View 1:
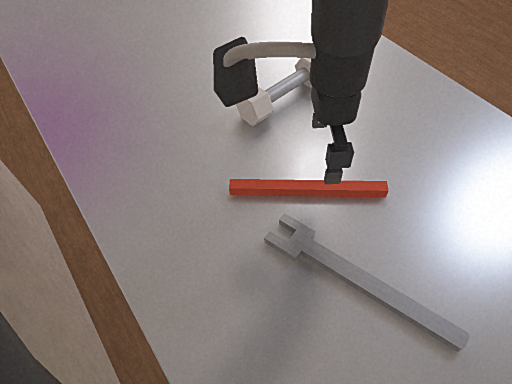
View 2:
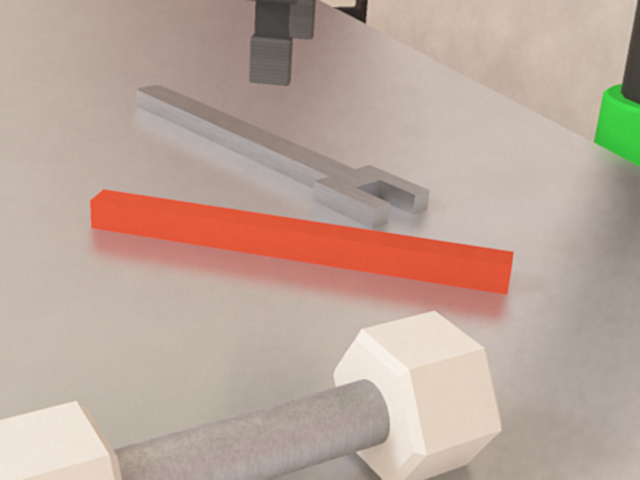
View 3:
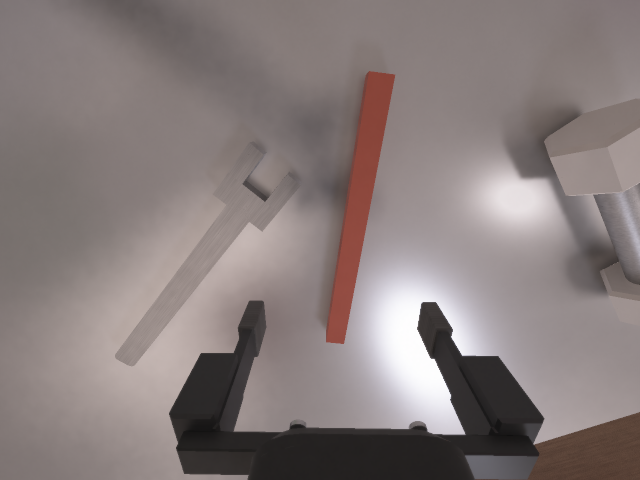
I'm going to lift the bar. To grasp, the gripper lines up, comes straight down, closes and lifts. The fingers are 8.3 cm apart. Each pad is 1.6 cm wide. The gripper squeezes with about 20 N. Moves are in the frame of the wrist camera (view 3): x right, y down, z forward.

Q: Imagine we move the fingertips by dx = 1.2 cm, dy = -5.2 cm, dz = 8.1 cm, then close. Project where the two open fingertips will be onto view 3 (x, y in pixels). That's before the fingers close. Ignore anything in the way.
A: (298, 226) and (398, 226)

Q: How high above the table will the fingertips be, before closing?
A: 0.7 cm

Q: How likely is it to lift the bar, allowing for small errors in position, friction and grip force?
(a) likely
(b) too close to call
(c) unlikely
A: a

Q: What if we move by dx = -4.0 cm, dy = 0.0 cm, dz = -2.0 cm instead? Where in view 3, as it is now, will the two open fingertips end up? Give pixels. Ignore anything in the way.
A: (173, 325) and (349, 327)

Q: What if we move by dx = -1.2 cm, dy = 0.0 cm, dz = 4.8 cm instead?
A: (262, 296) and (378, 297)

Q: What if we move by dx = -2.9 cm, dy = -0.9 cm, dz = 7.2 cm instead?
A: (246, 278) and (350, 279)

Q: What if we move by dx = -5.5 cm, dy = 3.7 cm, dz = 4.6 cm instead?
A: (200, 350) and (318, 351)
